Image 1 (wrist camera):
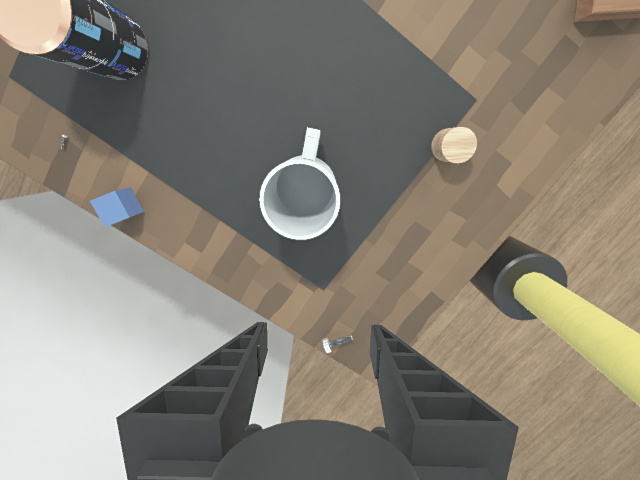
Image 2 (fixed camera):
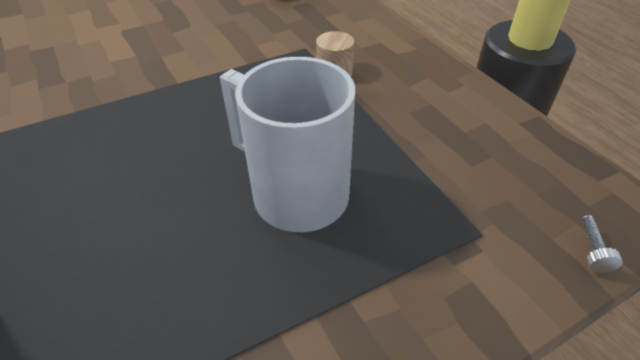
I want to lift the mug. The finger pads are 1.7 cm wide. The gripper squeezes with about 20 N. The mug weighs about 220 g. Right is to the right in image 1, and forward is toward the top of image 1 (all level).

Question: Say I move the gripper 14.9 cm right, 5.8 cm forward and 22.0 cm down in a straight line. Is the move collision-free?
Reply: Yes
